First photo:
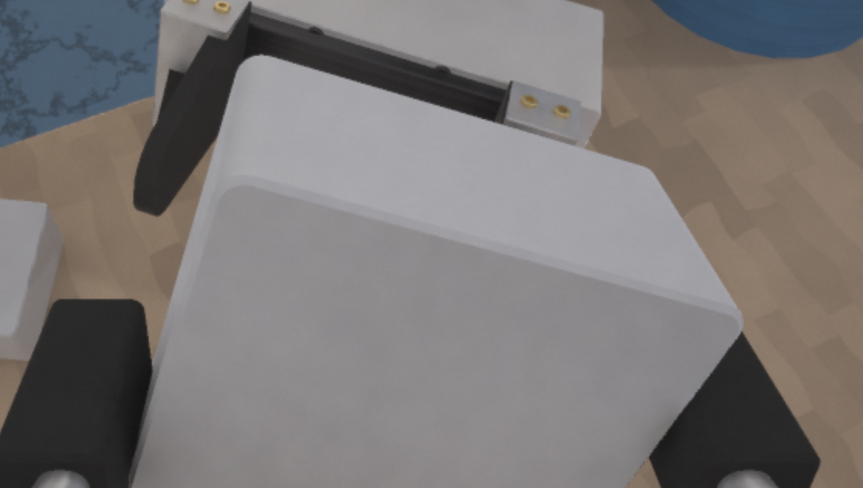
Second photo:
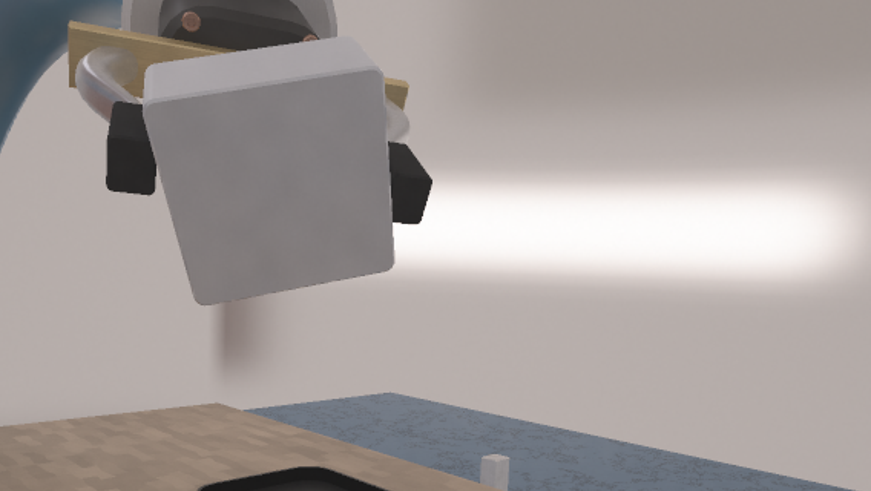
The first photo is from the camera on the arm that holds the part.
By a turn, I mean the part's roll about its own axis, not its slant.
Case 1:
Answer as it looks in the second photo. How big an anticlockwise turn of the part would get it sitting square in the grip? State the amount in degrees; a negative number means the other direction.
-18

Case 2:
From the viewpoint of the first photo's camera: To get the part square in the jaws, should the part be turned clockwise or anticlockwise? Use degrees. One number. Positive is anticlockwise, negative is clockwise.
18
